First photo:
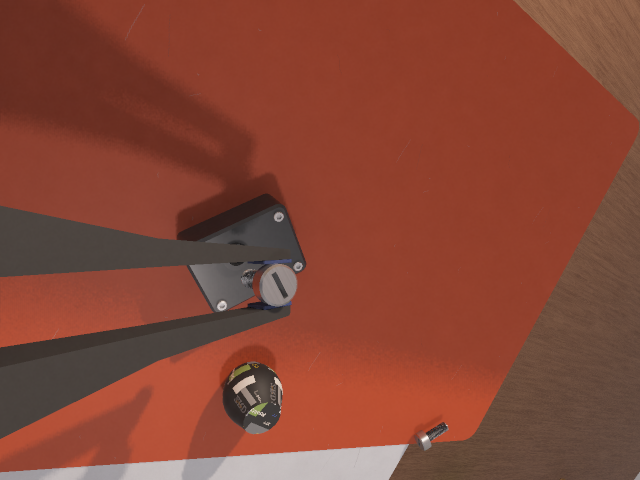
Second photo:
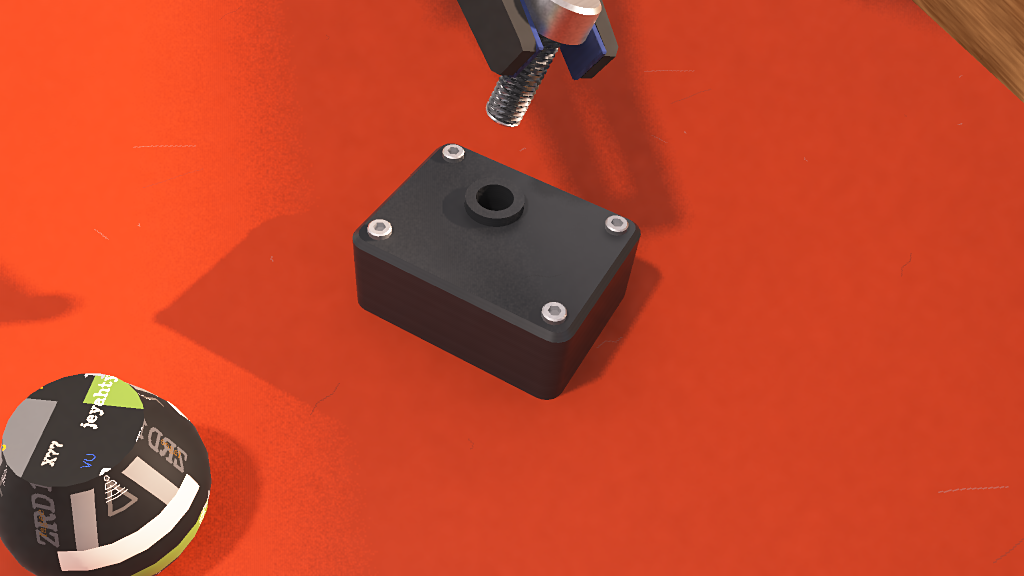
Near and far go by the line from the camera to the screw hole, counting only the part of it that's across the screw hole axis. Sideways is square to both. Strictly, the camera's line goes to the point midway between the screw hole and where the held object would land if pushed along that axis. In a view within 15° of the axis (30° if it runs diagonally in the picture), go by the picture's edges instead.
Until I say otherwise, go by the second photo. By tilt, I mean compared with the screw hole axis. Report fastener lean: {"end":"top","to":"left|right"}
{"end":"top","to":"right"}
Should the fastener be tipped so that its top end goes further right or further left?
left
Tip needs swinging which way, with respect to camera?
Away from the camera.
